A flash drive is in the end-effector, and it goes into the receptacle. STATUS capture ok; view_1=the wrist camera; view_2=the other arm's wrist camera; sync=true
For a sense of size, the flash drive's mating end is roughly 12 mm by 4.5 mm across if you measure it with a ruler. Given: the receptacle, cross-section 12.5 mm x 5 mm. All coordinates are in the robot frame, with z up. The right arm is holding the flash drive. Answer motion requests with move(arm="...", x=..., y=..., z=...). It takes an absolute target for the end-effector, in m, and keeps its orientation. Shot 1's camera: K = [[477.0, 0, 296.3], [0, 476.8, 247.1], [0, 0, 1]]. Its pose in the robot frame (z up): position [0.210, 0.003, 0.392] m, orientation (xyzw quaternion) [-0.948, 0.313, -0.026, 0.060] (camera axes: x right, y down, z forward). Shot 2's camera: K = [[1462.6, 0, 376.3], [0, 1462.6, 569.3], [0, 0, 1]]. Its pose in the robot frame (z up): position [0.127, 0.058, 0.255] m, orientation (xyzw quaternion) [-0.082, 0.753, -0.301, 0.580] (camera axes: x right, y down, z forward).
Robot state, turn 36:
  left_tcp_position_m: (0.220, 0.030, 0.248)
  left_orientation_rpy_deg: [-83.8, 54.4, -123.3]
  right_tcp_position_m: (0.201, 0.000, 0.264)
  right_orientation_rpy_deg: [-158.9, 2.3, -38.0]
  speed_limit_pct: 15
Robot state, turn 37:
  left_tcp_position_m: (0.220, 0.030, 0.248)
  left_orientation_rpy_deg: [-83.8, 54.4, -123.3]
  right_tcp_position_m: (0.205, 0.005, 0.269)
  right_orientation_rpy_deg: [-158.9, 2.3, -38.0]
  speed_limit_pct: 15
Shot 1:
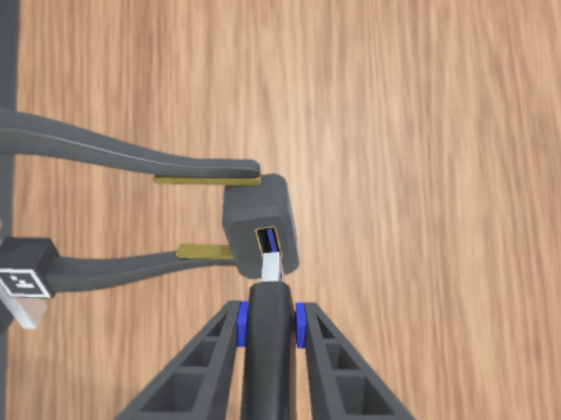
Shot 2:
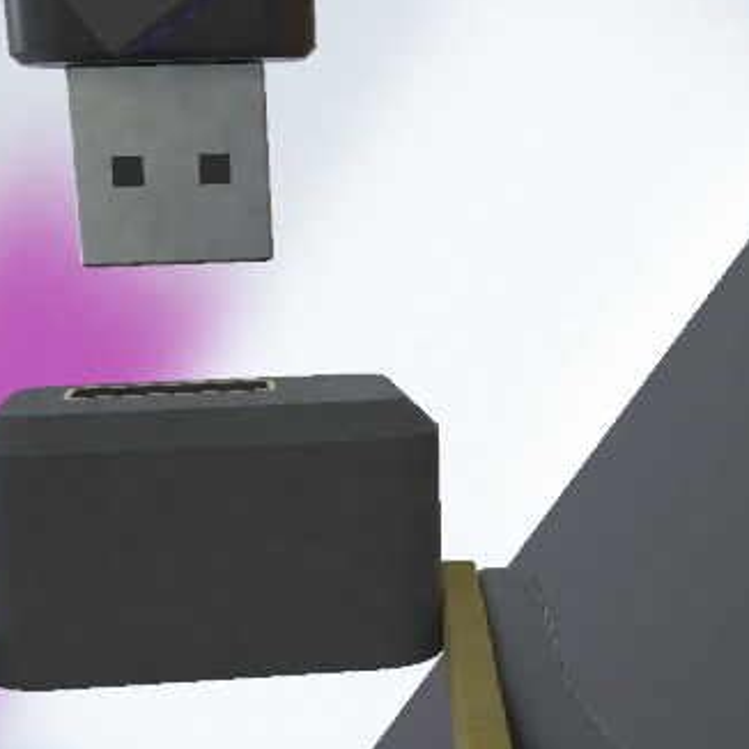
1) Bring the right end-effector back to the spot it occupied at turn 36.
move(arm="right", x=0.201, y=0.000, z=0.264)
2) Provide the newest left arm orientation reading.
[-83.8, 54.4, -123.3]
